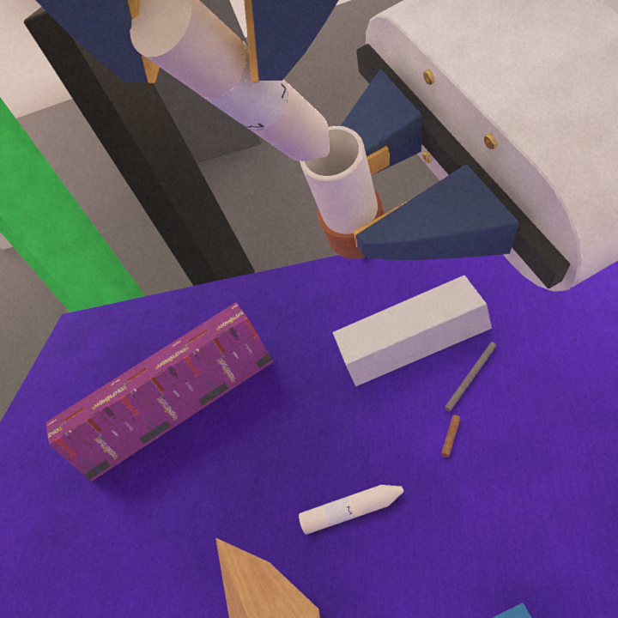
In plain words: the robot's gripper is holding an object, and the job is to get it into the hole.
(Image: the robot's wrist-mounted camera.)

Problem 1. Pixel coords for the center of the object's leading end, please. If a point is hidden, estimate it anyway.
(324, 151)

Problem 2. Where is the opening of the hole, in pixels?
(331, 152)

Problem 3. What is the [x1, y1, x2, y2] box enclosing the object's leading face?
[318, 145, 329, 157]

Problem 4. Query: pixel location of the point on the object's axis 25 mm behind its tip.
(282, 117)

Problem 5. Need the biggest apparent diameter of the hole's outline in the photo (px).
56

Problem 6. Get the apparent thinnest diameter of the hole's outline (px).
45

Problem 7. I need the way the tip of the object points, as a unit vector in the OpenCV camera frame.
[0.44, 0.09, 0.90]

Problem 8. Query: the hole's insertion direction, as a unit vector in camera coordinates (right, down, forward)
[0.23, 0.37, 0.90]

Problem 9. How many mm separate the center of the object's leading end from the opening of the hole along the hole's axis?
8.1 mm

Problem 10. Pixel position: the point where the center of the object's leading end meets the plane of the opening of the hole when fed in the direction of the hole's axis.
(329, 168)

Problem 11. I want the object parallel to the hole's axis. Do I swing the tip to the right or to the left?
left

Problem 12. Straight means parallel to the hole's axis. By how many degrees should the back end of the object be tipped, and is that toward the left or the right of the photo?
16.2°, toward the right.

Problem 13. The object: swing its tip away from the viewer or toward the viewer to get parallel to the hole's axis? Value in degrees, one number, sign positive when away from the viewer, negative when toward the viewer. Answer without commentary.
-11.7

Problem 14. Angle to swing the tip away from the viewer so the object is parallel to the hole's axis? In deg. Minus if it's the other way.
-11.7

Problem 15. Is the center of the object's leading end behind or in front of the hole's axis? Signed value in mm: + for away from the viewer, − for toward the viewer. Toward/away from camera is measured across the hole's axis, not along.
-5.4

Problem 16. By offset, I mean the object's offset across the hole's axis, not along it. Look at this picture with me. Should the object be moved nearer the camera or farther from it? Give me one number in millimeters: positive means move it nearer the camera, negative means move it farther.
-5.4 mm

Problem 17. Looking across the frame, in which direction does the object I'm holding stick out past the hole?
To the left.
